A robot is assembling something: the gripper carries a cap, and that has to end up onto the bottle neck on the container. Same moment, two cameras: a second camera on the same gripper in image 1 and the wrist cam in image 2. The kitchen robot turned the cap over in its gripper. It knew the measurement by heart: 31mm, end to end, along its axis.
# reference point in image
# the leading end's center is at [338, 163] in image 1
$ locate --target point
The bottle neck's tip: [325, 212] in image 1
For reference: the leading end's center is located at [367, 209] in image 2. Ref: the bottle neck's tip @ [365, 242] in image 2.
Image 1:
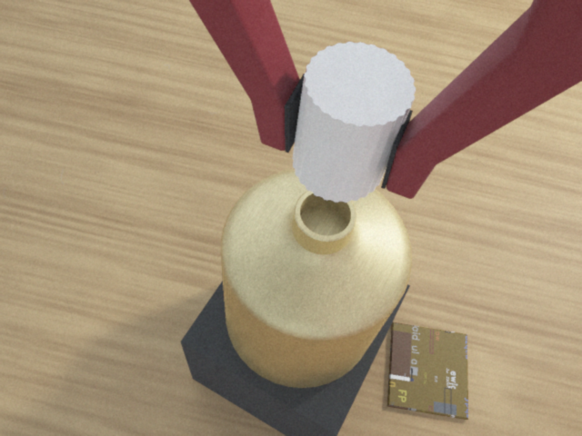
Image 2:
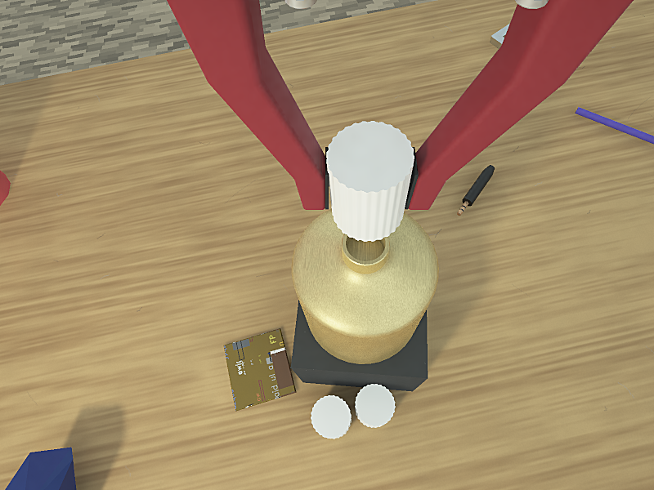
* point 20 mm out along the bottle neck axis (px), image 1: [334, 177]
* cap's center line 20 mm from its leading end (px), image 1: [351, 114]
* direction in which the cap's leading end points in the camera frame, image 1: [-0.08, 0.49, 0.87]
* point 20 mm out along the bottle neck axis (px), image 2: [367, 219]
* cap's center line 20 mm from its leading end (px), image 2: [369, 177]
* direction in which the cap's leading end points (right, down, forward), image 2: [0.07, 0.42, 0.90]
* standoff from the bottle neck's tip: 27.0 mm
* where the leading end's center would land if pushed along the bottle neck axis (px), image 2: [365, 242]
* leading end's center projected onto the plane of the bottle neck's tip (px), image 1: [325, 213]
